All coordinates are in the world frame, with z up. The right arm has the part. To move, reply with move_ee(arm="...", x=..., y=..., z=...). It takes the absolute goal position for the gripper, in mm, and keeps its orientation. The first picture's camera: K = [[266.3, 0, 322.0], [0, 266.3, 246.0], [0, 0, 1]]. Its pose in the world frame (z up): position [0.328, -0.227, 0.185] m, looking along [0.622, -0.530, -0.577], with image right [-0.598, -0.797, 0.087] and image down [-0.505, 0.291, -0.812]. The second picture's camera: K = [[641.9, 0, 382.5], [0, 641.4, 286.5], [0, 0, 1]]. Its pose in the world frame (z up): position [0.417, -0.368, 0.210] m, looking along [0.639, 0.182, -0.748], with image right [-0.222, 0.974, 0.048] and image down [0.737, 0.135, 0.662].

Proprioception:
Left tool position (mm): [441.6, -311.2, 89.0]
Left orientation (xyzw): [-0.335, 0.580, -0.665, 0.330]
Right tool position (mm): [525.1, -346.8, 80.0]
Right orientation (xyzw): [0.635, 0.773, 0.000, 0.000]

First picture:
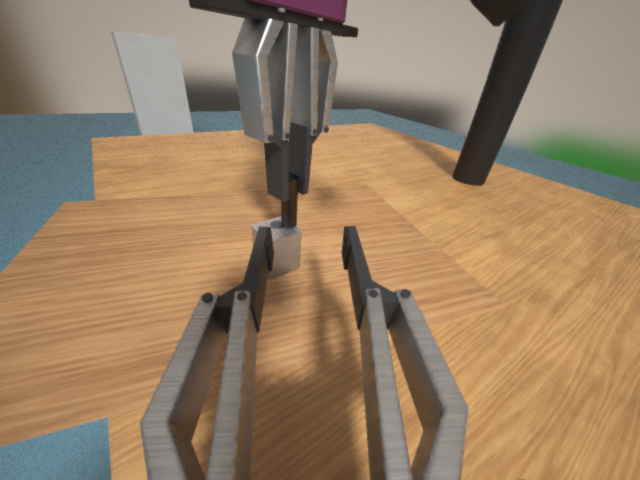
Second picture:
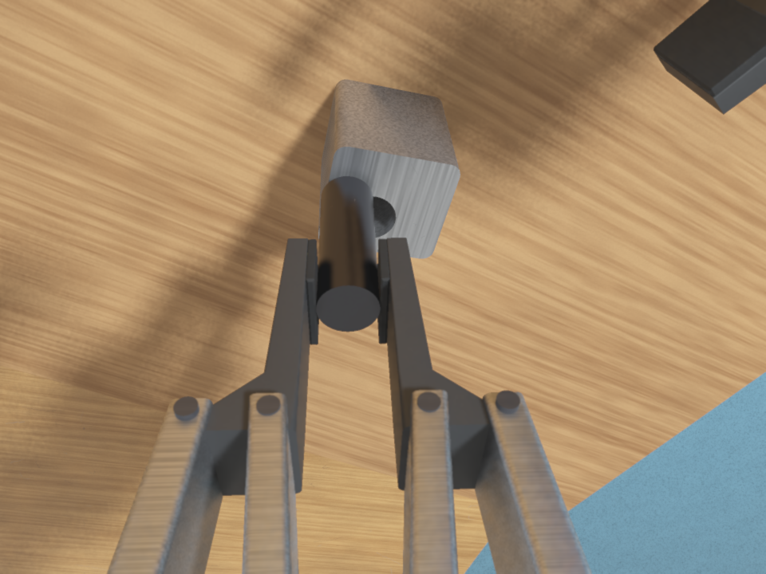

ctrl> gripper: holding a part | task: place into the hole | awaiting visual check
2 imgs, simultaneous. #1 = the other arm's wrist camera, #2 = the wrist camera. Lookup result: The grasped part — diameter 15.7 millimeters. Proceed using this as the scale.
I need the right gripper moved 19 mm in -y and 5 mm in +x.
move_ee(arm="right", x=530.1, y=-365.8, z=80.0)
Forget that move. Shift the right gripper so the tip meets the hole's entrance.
move_ee(arm="right", x=531.9, y=-338.1, z=78.3)
